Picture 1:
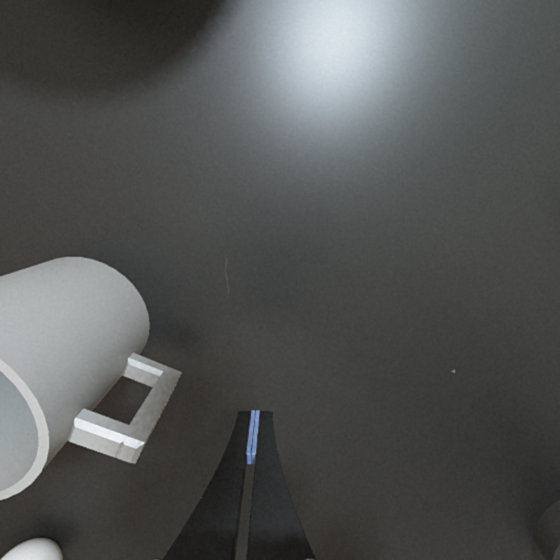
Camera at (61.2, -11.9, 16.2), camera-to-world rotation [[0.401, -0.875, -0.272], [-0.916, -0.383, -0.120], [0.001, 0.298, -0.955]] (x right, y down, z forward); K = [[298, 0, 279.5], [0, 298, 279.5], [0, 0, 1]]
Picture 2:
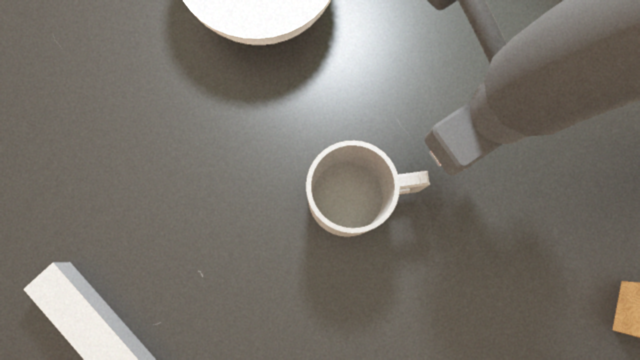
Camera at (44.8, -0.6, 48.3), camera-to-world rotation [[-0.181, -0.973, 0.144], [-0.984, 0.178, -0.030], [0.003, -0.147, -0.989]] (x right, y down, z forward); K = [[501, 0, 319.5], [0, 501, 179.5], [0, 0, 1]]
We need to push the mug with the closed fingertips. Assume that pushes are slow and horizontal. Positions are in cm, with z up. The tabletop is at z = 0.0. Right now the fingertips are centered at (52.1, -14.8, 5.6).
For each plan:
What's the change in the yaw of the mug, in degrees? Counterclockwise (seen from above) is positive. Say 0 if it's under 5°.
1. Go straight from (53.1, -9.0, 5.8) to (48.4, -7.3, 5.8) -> -30
